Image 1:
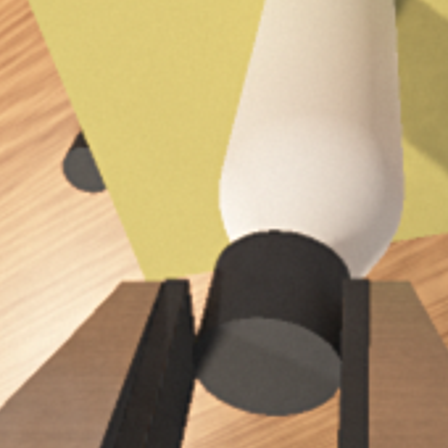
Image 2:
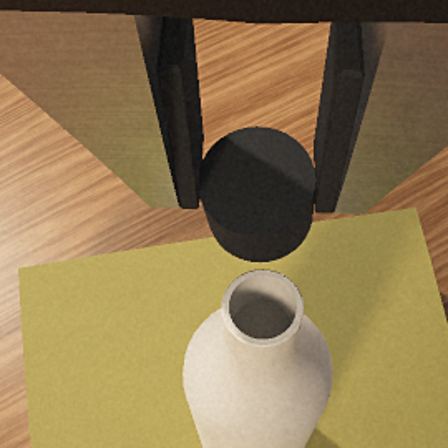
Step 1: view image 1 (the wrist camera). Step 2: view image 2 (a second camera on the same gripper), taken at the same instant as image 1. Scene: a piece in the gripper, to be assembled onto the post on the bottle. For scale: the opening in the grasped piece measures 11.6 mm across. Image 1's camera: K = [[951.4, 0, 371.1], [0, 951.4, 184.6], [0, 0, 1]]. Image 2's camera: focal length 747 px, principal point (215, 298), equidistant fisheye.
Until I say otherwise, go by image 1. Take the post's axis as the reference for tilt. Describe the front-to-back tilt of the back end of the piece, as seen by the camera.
Leaning away from the camera

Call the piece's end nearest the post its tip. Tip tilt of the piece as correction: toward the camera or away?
As correction, the tip should be tilted 8° away from the camera.

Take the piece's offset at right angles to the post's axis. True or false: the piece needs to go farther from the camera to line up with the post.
True

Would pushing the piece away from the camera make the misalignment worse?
No

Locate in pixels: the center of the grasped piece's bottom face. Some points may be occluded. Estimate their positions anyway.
(283, 278)

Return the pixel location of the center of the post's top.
(296, 361)

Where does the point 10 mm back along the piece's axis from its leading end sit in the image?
(270, 352)

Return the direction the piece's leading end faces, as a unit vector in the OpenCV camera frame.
[0.05, -0.64, 0.77]

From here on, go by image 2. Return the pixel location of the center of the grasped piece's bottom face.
(260, 212)

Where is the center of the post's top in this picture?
(262, 306)

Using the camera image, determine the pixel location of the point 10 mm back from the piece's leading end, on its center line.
(257, 186)

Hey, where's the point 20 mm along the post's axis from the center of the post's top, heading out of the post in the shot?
(267, 244)

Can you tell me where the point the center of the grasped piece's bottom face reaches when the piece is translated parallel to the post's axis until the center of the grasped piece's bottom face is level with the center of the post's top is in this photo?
(260, 217)

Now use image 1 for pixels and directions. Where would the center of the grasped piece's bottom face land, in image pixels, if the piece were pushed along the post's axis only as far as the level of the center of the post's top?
(284, 269)

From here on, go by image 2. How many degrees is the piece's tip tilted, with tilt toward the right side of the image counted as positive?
3°

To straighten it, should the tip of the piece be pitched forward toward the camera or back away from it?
The tip should be pitched forward toward the camera.
